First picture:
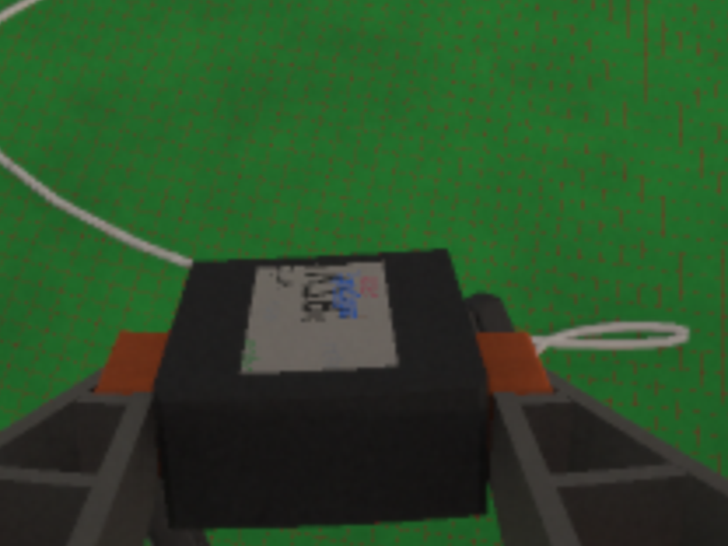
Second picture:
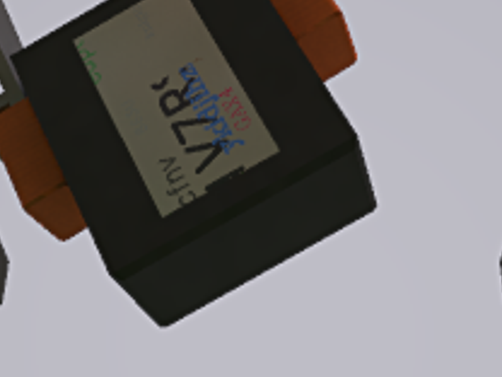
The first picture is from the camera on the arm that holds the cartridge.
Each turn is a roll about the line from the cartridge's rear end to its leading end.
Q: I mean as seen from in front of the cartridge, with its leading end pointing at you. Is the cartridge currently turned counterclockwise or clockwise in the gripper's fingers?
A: clockwise
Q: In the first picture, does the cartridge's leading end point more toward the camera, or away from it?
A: away
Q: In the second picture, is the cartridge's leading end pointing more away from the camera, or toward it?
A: toward
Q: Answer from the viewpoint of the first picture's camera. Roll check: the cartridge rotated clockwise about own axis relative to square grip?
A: no
